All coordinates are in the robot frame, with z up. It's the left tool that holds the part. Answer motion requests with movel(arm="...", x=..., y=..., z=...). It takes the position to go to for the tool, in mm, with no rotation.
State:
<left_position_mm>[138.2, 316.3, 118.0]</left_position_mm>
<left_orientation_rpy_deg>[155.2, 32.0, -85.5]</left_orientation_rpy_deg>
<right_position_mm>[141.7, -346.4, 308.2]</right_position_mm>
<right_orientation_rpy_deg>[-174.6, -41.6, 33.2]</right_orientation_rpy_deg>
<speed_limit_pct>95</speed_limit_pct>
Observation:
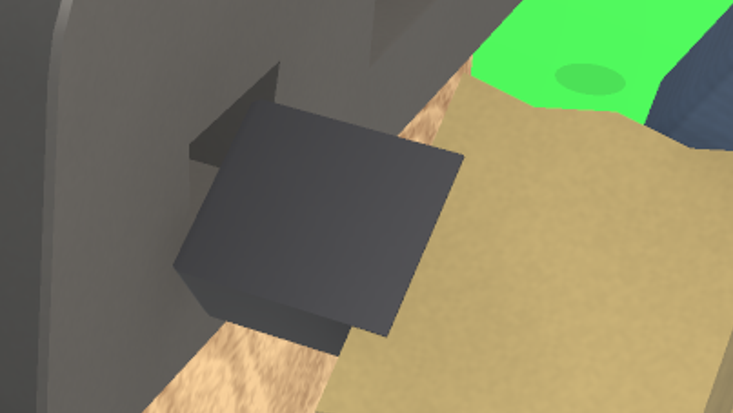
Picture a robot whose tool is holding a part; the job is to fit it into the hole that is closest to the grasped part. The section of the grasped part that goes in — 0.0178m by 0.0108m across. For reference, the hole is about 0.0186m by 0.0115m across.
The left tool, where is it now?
[138.2, 316.3, 118.0]

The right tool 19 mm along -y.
movel(arm="right", x=141.7, y=-365.4, z=308.2)
